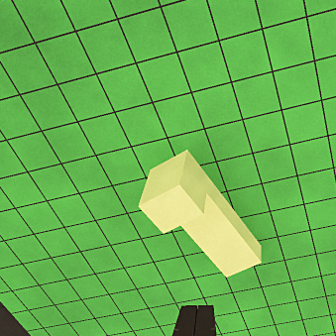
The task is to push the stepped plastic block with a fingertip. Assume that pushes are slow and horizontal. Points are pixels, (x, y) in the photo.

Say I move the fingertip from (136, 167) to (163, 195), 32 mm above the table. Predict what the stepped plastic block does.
It slides along with almost no turn.
